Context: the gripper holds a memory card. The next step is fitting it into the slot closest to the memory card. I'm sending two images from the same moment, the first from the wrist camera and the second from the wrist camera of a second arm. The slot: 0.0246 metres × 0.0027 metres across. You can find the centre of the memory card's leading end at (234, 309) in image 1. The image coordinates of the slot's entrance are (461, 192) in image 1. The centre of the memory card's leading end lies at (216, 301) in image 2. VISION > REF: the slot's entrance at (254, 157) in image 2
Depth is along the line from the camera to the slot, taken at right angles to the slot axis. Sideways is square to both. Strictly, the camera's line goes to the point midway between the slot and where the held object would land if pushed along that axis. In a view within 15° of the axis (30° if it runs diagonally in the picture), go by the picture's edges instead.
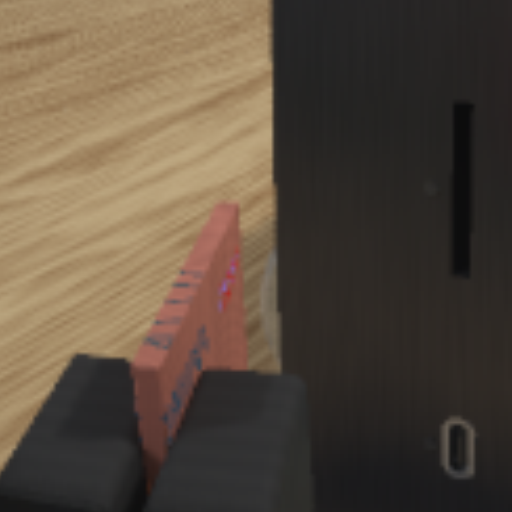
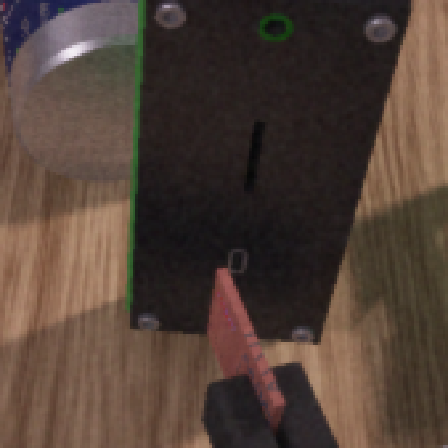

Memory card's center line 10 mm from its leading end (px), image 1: (215, 358)
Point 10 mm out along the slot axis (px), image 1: (431, 218)
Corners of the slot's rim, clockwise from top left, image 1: (453, 100), (473, 103), (470, 278), (451, 275)
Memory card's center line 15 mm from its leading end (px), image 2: (241, 361)
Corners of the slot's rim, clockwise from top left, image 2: (254, 120), (266, 121), (254, 192), (243, 191)
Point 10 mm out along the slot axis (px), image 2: (254, 190)
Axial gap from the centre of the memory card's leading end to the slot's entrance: 42 mm
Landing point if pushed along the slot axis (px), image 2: (220, 155)
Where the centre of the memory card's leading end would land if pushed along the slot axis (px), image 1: (404, 183)
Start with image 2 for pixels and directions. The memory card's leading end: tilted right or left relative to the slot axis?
Left
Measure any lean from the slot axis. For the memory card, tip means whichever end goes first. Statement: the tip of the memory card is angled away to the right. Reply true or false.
false
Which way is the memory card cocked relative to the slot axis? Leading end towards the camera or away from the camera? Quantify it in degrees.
Towards, 3 deg
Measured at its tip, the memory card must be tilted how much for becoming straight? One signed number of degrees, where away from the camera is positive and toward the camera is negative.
+3°
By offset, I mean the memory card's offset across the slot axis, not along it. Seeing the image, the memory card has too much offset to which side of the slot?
The left
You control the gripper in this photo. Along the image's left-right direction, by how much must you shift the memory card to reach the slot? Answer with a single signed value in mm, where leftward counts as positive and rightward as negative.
-8 mm
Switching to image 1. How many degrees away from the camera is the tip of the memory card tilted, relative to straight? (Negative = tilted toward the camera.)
14°
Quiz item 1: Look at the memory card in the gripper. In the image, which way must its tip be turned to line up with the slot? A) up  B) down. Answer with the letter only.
B
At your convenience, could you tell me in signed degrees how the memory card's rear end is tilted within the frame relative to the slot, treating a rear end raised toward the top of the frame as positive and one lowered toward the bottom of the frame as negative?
-16°
